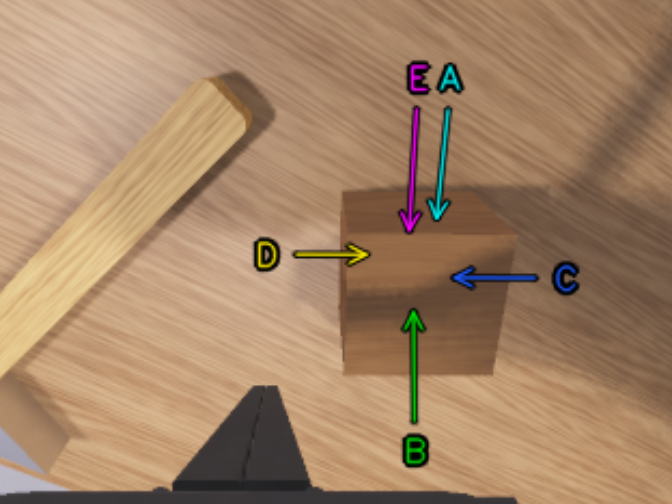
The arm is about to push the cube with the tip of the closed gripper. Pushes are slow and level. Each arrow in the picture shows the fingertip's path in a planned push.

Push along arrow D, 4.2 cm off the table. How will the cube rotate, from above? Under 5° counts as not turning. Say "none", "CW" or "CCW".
CW
